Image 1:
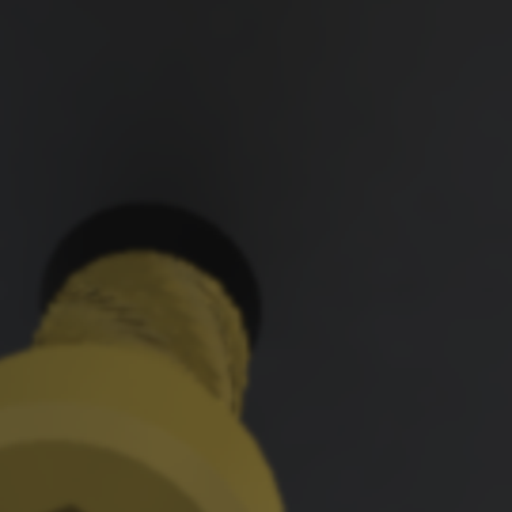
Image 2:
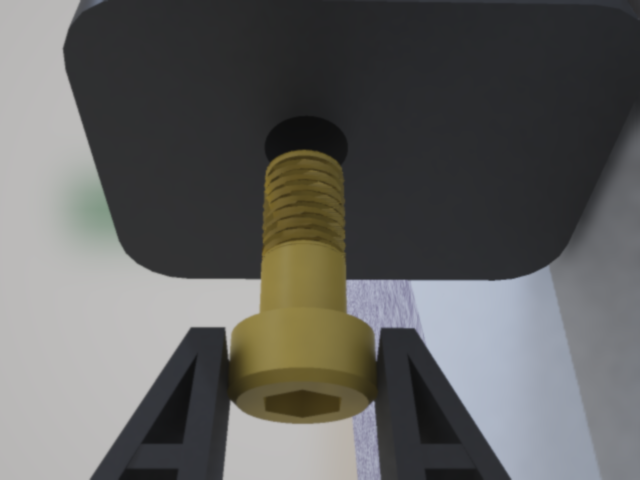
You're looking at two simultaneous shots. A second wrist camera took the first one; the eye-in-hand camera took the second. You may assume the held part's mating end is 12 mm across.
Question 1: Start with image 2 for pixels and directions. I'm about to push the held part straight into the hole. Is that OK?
No. Swing the held part's back end 8.9° toward the viewer, pivoting on its tip. Then push it straight in.

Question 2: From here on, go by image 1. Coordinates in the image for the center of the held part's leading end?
[143, 351]

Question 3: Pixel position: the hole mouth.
[150, 306]

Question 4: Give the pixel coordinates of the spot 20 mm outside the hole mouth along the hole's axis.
[104, 487]

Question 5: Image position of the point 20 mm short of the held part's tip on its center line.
[101, 486]

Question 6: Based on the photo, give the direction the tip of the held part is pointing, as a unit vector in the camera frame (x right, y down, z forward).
[0.09, -0.04, 0.99]

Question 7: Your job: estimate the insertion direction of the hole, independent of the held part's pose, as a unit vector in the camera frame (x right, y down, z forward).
[0.11, -0.20, 0.97]

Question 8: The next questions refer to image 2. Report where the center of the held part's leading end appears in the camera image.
[304, 173]

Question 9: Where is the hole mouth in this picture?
[306, 149]

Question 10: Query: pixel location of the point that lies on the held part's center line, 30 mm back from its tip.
[302, 361]

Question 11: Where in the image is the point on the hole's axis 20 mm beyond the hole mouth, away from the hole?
[305, 246]

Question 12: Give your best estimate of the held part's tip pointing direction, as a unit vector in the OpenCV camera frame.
[0.00, -0.85, 0.53]

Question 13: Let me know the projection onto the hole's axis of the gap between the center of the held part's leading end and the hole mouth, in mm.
5 mm

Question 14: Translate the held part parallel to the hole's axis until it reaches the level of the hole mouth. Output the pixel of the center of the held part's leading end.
[304, 149]

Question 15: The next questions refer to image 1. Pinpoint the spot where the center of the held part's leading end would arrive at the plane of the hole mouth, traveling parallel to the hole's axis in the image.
[154, 306]

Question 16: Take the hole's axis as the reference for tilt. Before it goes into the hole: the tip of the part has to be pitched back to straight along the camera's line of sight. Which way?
Toward the lens
